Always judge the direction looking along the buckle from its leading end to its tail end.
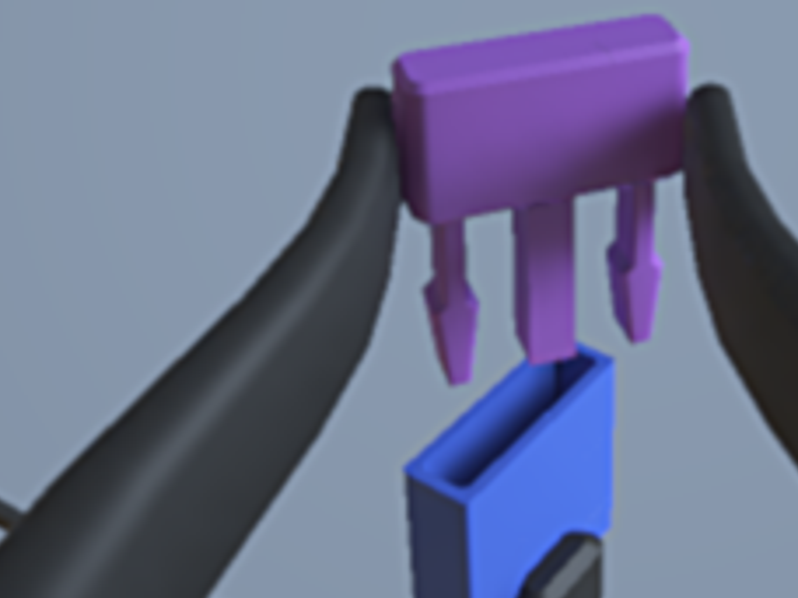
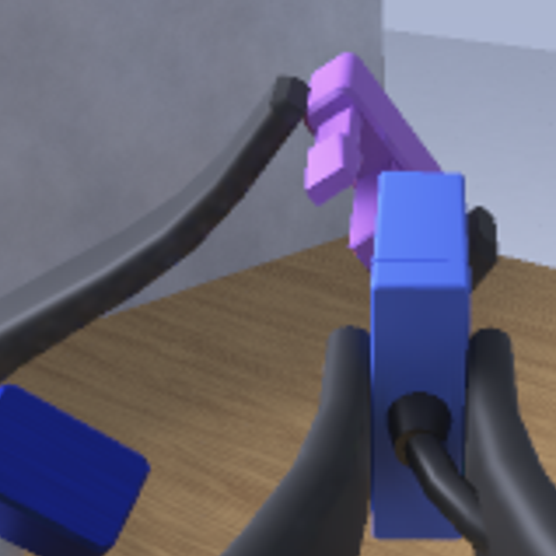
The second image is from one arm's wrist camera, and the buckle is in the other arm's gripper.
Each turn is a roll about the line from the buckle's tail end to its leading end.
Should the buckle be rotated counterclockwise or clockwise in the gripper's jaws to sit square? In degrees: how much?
19° counterclockwise

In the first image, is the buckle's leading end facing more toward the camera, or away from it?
away

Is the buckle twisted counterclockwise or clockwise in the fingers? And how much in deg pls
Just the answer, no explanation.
19° clockwise
